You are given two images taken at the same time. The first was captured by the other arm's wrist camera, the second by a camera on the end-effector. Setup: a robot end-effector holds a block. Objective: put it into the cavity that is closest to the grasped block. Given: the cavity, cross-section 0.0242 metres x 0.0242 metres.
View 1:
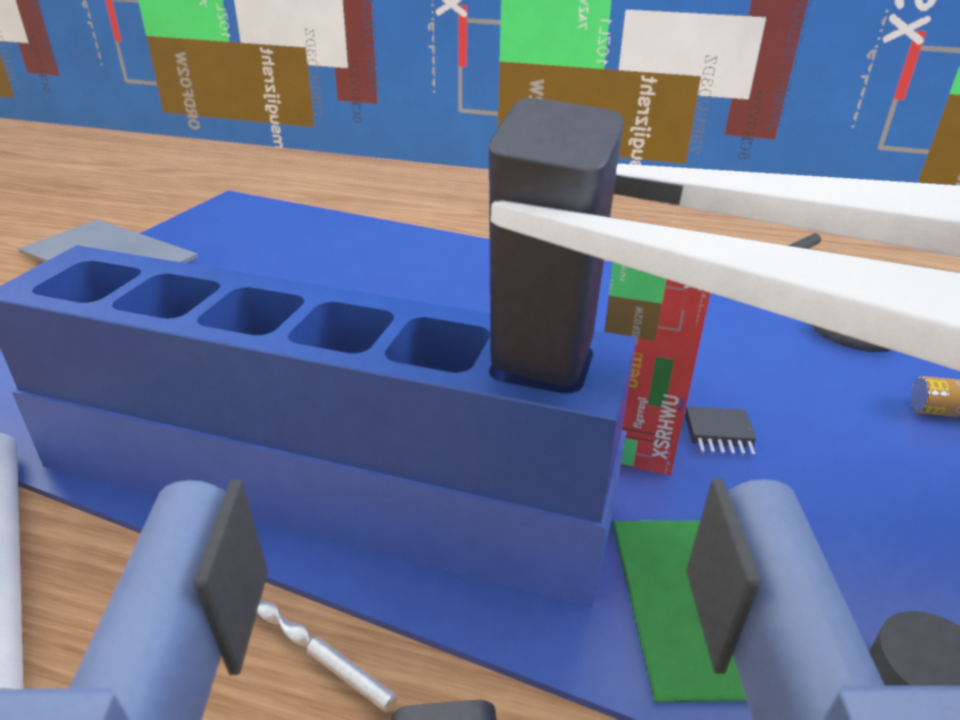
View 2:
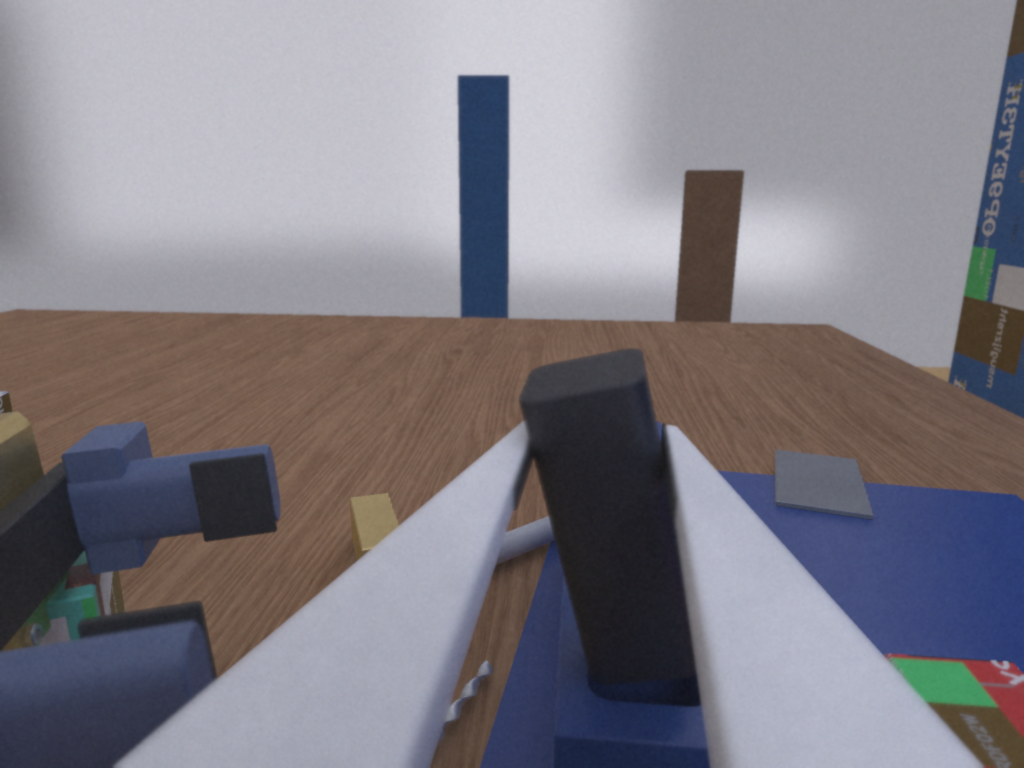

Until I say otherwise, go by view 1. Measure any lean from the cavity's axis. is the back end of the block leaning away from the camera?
no

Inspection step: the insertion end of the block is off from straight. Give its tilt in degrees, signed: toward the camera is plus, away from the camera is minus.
-14.3°

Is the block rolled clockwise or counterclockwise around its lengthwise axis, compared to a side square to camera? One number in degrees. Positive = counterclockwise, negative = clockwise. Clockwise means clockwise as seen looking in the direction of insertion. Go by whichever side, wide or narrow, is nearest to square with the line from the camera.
-13.8

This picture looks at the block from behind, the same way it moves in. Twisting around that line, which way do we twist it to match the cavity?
Counterclockwise.

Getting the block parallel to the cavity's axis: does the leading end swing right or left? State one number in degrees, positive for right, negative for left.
-0.2

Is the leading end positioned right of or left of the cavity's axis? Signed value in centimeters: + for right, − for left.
-0.01

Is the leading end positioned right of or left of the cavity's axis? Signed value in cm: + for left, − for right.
0.01

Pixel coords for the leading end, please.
(542, 347)

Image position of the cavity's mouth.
(542, 361)

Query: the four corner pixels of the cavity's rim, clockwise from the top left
(509, 331), (596, 345), (580, 396), (483, 378)

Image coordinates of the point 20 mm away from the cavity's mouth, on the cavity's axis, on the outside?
(547, 293)

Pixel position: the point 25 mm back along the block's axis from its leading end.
(547, 272)

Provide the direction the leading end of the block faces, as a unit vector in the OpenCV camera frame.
[0.02, 0.67, 0.74]

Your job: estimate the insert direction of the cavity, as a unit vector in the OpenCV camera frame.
[-0.02, 0.84, 0.55]

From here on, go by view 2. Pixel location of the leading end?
(644, 643)

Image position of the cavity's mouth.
(645, 663)

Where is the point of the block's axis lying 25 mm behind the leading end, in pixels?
(620, 539)

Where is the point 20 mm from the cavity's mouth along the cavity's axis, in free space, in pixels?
(650, 578)

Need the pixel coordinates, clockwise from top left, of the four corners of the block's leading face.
(592, 615), (693, 604), (705, 677), (588, 688)

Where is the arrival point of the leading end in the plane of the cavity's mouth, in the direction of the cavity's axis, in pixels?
(642, 663)

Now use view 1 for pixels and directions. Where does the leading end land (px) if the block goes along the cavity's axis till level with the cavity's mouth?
(541, 362)

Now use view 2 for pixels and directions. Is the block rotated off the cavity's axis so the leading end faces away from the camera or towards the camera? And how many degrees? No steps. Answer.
4.2° away
